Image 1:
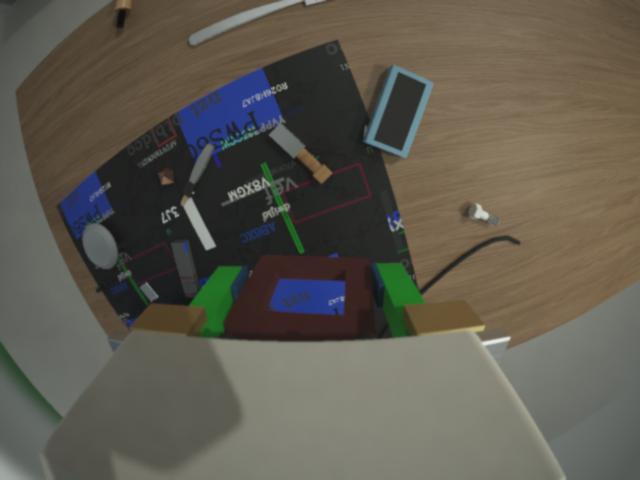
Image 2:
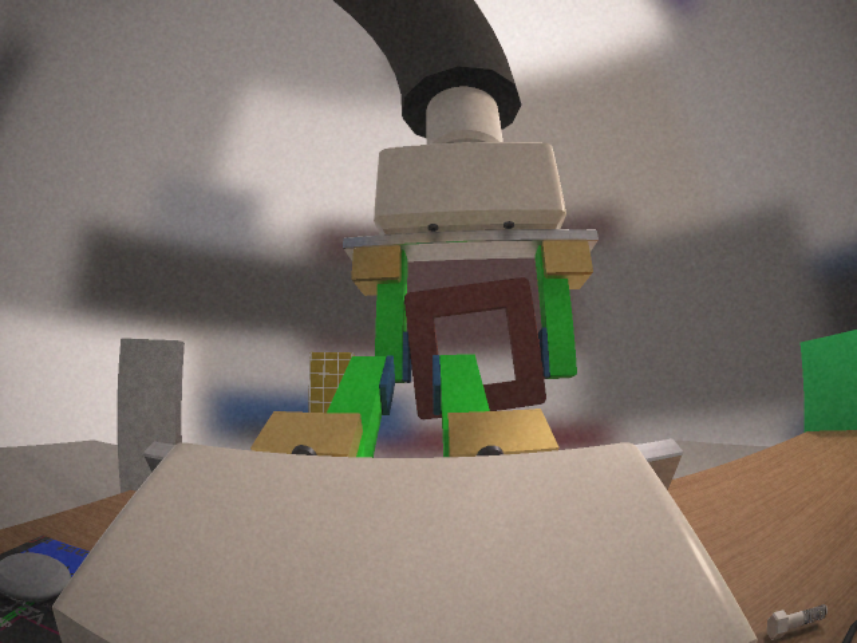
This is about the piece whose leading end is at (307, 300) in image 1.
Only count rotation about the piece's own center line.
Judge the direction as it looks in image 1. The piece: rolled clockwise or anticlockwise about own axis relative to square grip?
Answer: clockwise

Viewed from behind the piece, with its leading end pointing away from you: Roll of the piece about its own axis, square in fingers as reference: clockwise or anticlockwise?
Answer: clockwise
